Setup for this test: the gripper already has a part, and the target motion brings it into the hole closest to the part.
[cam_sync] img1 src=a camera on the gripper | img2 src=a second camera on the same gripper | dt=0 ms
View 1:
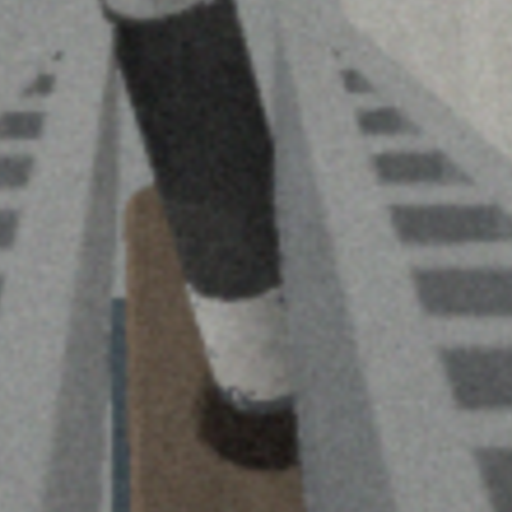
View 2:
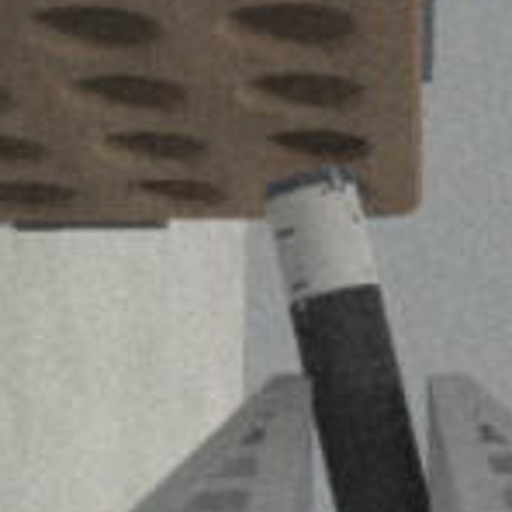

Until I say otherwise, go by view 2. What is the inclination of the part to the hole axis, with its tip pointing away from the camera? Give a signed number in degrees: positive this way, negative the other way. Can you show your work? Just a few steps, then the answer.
If it were straight, the part would be seen about 74° from end-on
It's seen about 77° from end-on
Its back end leans 77 - 74 = 3° further from the camera, so its tip points nearer to the camera
Final answer: -3
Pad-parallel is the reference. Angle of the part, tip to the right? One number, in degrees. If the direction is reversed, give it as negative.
-13
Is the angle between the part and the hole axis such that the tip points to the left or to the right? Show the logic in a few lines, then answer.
Tip at (306,179)
30 mm back along its center line: (366,437)
If it were straight, that would be at (306,443)
The difference has a component of 60.8 px to the right
At about 9.1 px/mm, that's 60.8 / 9.1 = 6.7 mm
Its back end leans asin(6.7 / 30) = 13° that way, so its tip points to the left
Final answer: Left
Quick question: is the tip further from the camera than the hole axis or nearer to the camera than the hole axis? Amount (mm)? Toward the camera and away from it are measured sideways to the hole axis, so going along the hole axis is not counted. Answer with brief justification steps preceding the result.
View 2: tip at (306,179), hole at (312,148)
View 1: tip at (275,371), hole at (267,411)
Let g be the gap along the axis, d the offset away from view 2's camera, and s the offset to the right in view 2
s ≈ -0.7 mm
In view 2 it looks 3.5 mm out along the axis: 0.95 g + 0.3 d = 3.5
In view 1 it looks 3.4 mm out along the axis: 0.65 g + 0.76 d - 0.02 s = 3.4
Solving: g = 3.1 mm, d = 1.8 mm
Final answer: 1.8 mm further
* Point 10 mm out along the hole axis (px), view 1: (268,334)
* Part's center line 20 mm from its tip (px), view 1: (226,205)
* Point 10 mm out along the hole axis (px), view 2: (312,234)
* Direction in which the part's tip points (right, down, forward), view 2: [-0.23, -0.96, 0.16]
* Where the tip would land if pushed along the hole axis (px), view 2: (306,153)
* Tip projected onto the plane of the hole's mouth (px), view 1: (274,395)
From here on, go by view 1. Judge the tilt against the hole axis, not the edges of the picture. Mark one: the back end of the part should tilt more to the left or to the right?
right
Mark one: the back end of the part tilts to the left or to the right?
left
